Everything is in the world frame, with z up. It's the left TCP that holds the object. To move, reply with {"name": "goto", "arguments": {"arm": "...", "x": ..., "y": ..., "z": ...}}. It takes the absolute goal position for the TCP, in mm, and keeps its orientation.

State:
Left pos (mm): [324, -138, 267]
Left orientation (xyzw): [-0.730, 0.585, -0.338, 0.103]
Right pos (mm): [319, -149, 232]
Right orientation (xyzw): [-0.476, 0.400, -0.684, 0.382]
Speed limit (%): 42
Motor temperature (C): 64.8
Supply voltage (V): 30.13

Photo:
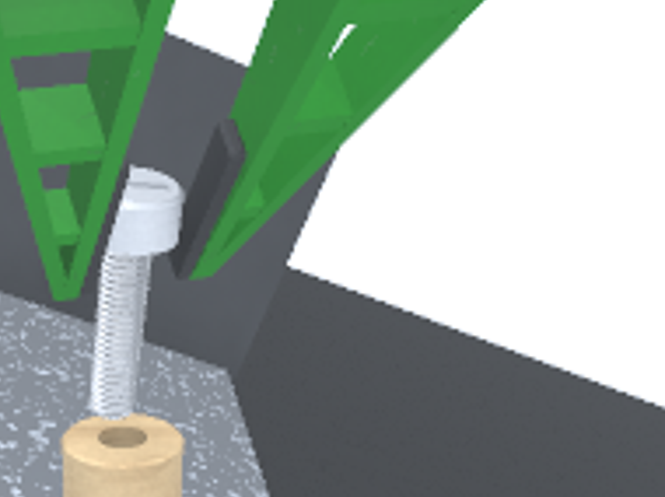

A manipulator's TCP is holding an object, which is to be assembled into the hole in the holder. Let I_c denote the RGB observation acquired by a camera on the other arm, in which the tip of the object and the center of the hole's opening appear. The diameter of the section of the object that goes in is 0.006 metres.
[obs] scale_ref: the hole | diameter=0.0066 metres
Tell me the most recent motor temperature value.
64.8 C
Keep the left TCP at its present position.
{"name": "goto", "arguments": {"arm": "left", "x": 324, "y": -138, "z": 267}}
